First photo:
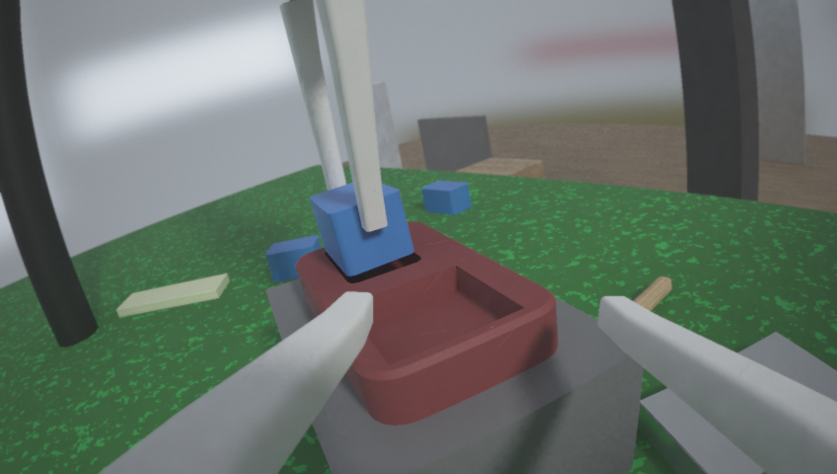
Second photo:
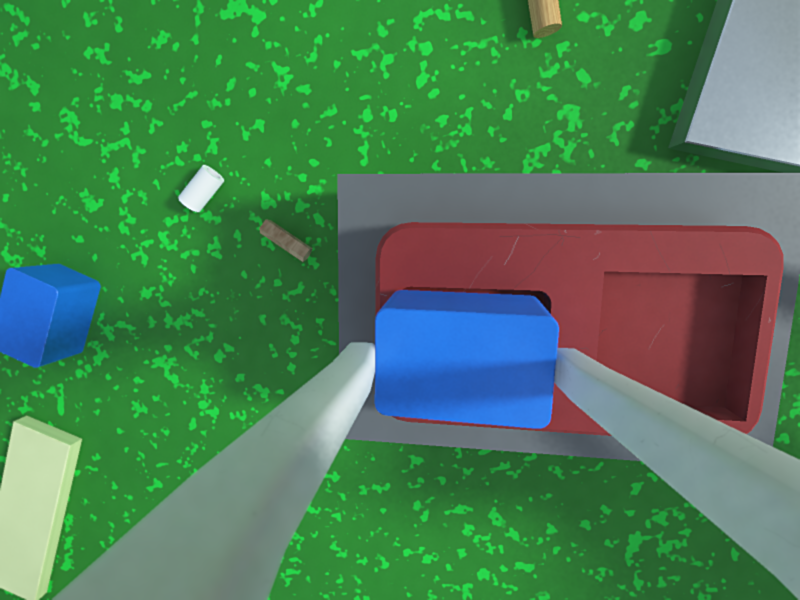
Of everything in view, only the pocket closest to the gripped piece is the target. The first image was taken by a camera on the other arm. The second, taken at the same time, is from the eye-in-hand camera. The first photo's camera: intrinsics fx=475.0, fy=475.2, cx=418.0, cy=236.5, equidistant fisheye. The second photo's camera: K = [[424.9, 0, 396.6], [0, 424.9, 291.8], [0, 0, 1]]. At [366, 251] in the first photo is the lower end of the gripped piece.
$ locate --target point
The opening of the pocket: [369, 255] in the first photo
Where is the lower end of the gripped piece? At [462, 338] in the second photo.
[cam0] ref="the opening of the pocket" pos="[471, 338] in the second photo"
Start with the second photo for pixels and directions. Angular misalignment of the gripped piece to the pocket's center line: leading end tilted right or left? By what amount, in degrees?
right, 2 degrees

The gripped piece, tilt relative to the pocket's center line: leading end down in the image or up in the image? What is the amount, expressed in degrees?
up, 2 degrees
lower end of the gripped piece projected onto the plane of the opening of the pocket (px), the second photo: [462, 337]
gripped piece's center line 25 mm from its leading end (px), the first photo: [352, 201]
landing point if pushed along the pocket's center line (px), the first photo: [367, 253]
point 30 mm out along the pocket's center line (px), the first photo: [354, 194]
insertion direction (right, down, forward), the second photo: [0.12, -0.15, 0.98]
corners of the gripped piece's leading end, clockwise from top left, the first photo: [324, 249], [381, 229], [416, 252], [348, 278]
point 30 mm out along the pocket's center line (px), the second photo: [476, 365]
